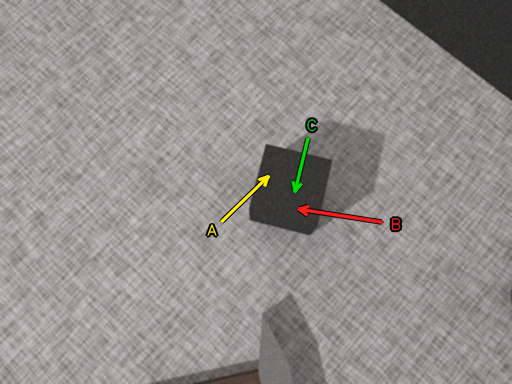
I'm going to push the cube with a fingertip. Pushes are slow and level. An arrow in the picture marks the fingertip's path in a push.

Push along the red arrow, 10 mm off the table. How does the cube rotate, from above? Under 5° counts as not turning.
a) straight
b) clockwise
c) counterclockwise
b
